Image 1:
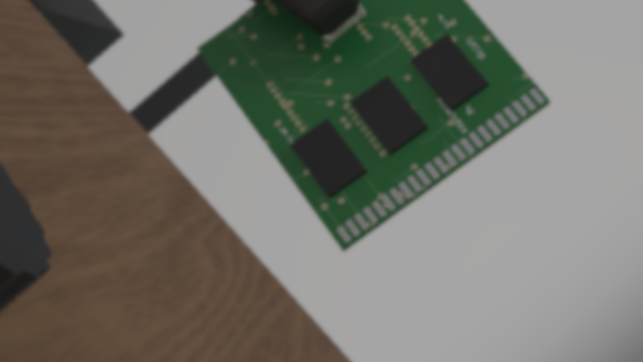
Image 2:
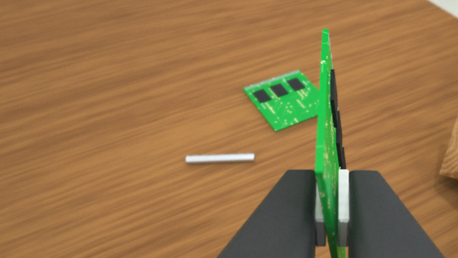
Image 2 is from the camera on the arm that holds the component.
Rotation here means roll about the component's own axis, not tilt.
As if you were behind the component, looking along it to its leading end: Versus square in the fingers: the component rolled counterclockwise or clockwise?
Counterclockwise

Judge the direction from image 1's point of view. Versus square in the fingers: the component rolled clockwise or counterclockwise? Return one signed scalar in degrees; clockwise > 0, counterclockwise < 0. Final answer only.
+7

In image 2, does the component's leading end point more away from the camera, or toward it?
Away

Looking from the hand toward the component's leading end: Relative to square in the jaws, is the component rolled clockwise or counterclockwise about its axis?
Counterclockwise
